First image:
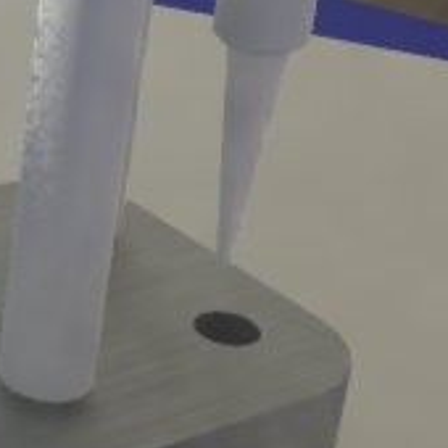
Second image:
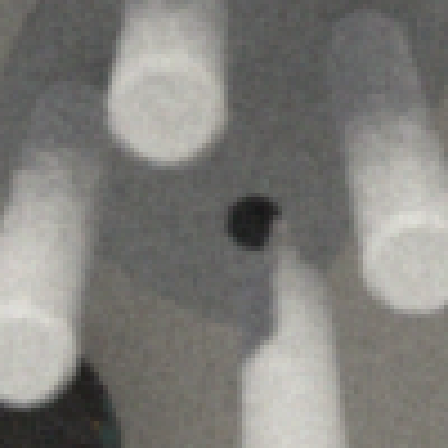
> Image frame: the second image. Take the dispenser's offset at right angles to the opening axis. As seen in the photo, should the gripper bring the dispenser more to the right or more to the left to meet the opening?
It should bring it more to the left.

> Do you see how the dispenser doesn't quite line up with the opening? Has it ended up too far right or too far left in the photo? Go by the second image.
It's ended up too far right.

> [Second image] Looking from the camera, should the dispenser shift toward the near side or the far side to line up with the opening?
Far side

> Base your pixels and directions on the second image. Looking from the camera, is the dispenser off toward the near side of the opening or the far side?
Near side

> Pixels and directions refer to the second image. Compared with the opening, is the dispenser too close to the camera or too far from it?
Too close
